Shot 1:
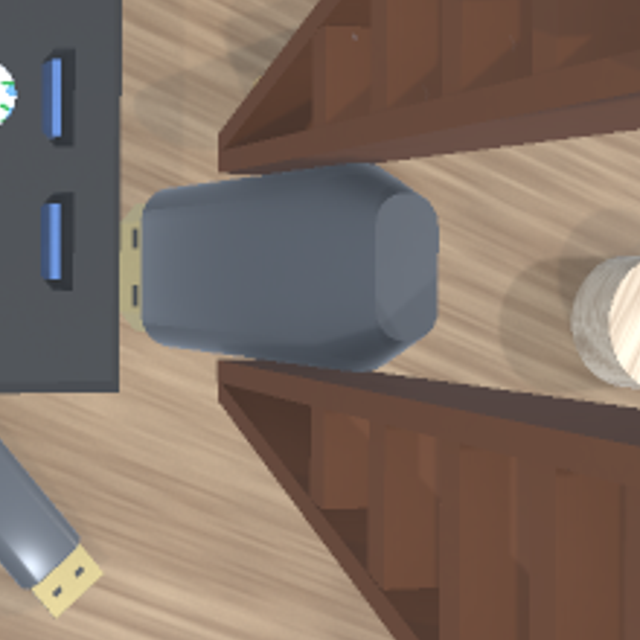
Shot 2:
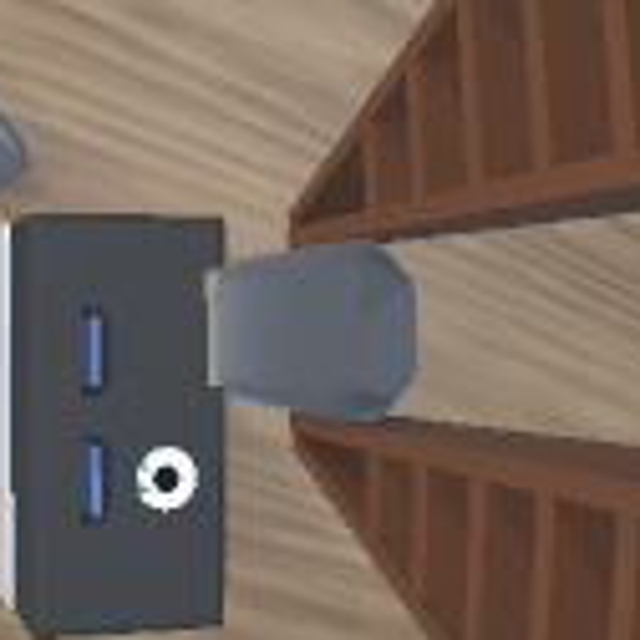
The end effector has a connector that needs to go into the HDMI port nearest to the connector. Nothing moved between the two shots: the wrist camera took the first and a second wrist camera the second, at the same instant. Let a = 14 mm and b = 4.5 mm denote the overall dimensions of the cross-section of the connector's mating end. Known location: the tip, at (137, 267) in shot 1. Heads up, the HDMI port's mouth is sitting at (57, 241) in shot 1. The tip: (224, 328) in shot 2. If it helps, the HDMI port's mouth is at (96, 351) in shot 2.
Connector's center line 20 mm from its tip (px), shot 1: (226, 267)
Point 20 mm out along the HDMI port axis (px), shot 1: (107, 238)
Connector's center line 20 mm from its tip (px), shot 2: (278, 329)
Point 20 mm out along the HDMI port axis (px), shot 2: (127, 354)
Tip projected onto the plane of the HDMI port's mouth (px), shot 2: (132, 327)
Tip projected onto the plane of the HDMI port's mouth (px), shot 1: (17, 267)

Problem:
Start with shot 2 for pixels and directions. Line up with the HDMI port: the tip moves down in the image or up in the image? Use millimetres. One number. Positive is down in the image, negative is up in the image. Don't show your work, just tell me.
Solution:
3.9

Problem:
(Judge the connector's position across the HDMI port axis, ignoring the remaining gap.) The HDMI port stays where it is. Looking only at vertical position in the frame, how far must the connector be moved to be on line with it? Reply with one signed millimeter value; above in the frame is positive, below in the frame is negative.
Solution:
-3.9 mm

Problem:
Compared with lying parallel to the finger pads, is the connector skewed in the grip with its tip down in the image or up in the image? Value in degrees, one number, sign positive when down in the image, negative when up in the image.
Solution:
-0.2

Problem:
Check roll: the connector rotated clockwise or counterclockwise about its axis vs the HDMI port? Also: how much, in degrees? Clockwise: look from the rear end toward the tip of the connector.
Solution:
0.3 deg counterclockwise

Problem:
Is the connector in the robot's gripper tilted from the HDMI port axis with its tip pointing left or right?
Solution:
Right

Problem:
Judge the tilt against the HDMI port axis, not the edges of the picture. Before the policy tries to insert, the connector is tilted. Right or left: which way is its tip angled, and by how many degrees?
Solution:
Right, 2.0 degrees
